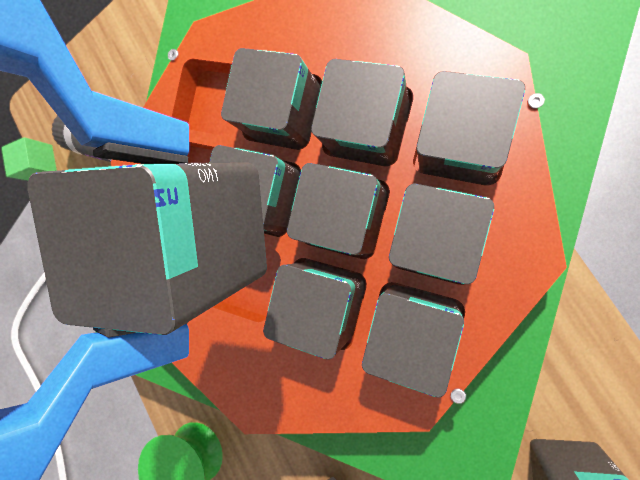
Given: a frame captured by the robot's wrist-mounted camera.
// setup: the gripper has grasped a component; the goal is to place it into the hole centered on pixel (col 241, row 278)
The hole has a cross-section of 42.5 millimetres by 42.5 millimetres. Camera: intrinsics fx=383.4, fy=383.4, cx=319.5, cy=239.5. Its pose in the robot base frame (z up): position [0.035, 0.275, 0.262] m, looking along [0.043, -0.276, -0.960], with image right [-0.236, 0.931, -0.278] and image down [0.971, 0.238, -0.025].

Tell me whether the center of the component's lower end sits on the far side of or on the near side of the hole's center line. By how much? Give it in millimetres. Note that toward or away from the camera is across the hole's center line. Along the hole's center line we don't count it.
36.5 mm to the near side
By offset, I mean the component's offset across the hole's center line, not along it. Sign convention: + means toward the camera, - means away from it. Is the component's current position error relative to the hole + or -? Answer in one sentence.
The error is +.
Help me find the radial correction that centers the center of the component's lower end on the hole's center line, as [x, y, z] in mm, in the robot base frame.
[33.7, -28.1, 0.0]
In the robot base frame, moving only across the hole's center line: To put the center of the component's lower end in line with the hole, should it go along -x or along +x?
+x
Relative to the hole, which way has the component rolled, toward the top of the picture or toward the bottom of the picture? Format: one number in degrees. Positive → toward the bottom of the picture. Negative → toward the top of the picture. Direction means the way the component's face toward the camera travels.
-14
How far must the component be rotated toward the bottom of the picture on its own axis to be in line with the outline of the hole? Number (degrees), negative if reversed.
14
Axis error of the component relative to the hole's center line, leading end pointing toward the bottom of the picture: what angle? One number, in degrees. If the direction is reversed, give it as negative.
-13
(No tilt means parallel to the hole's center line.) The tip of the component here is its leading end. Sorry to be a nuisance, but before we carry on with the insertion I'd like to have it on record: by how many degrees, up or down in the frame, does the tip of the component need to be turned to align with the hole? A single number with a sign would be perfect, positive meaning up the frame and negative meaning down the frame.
-13°
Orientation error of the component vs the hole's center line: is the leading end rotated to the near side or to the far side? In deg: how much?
4° to the near side
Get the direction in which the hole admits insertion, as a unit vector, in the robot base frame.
[0.00, 0.00, -1.00]
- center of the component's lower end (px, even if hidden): (213, 222)
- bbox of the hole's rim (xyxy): [201, 234, 283, 325]
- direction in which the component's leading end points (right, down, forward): [0.32, -0.20, 0.93]
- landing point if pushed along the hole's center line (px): (299, 233)
